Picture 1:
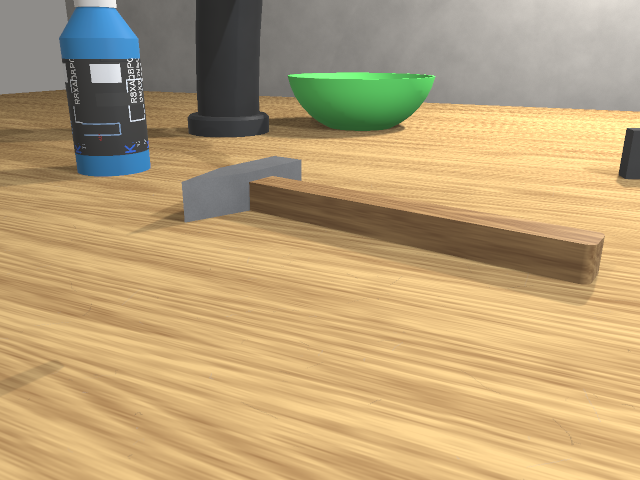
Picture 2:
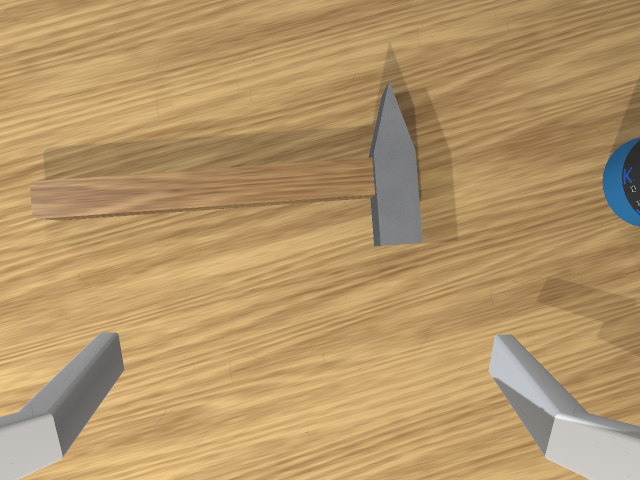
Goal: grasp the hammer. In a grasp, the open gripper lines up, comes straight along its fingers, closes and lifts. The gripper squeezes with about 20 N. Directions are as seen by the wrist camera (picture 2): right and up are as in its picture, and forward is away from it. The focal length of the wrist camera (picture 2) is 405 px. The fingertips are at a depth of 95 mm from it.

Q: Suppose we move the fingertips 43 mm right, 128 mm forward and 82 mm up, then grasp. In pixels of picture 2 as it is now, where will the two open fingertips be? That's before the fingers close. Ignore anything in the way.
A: (314, 139) and (471, 142)

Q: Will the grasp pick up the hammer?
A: Yes.

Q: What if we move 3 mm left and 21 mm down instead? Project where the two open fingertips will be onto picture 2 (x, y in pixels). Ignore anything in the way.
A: (109, 441) and (479, 441)

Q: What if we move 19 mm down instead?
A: (121, 435) and (491, 435)
